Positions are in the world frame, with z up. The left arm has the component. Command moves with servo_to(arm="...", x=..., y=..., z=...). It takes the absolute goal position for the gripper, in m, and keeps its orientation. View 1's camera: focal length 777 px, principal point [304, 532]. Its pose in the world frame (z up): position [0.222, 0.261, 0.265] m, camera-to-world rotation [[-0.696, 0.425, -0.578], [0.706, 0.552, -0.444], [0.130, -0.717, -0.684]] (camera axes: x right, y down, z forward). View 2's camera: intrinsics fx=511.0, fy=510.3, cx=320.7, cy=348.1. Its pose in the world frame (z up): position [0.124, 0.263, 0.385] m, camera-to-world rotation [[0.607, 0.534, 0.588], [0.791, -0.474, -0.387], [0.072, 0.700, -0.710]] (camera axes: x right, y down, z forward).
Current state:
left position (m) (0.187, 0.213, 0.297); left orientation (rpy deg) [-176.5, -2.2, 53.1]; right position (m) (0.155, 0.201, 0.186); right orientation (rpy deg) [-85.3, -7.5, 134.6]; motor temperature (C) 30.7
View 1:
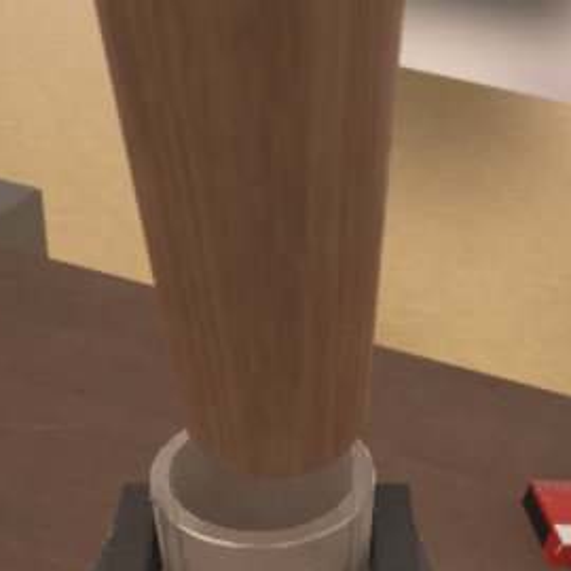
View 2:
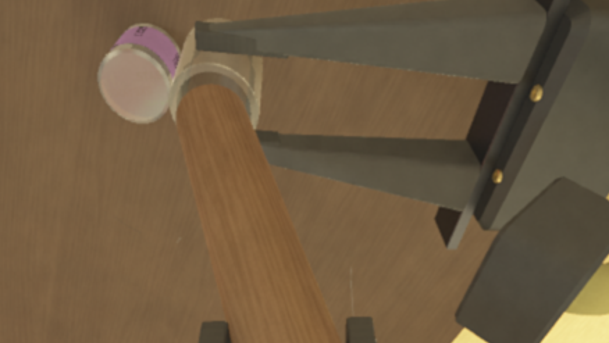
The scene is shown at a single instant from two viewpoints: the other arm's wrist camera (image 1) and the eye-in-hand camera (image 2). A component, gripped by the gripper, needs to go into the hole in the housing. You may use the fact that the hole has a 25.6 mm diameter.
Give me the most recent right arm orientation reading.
[-85.3, -7.5, 134.6]
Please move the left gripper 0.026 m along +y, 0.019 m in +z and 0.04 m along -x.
servo_to(arm="left", x=0.147, y=0.239, z=0.316)
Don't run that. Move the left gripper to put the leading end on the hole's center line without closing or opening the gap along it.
servo_to(arm="left", x=0.189, y=0.212, z=0.297)
